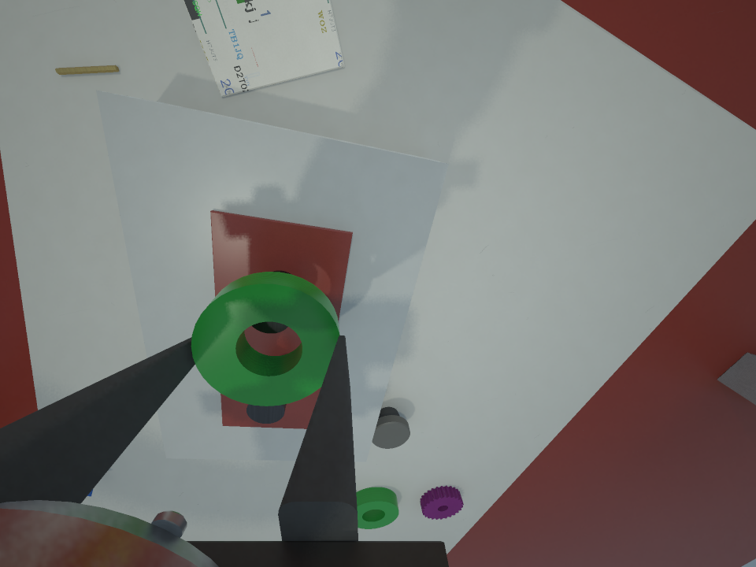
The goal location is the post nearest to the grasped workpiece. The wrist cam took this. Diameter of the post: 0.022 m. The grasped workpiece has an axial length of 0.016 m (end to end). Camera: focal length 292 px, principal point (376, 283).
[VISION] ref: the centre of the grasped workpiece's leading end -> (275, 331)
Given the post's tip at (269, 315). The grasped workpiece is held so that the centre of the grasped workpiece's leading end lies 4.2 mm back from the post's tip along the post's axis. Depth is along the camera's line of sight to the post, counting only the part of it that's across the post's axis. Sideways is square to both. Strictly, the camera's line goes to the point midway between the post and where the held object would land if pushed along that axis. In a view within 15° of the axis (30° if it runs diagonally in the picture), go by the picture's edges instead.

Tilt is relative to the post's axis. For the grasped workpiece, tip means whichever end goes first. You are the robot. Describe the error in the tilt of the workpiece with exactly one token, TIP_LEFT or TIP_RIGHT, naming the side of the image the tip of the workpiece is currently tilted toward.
TIP_LEFT
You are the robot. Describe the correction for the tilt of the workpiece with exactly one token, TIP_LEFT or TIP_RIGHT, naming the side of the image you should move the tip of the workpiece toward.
TIP_RIGHT
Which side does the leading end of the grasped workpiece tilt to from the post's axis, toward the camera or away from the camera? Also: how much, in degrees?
7 deg away
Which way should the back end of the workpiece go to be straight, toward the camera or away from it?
Away from the camera, by 7°.
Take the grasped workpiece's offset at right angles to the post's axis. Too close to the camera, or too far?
Too far.
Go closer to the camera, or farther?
Closer.
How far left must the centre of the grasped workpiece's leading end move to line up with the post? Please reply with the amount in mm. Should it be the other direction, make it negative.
5
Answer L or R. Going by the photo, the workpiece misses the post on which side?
R
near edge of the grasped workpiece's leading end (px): (296, 275)
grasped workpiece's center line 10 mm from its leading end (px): (271, 342)
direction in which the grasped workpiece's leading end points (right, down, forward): [-0.18, -0.35, 0.92]
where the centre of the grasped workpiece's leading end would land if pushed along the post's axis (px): (276, 326)
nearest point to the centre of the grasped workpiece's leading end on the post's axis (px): (267, 320)
